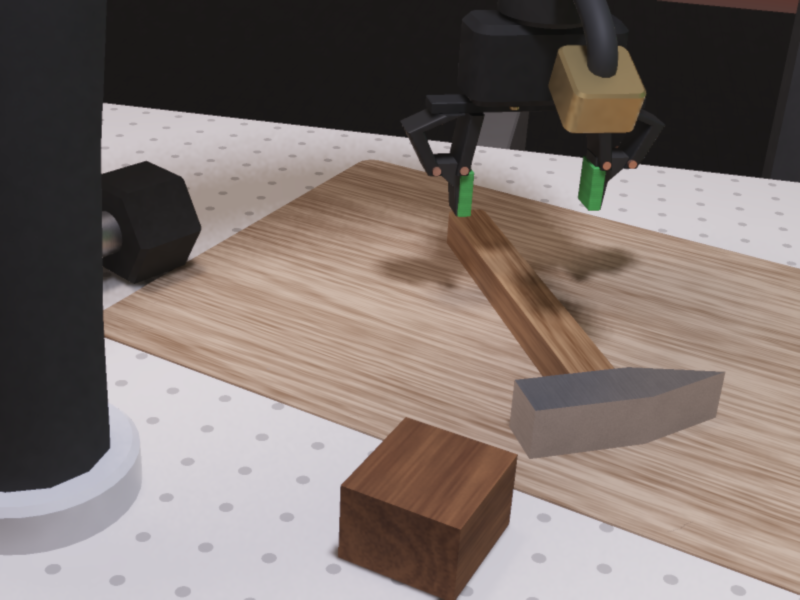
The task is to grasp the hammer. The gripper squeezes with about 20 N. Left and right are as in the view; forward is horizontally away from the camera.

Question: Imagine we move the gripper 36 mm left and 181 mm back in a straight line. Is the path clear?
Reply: Yes
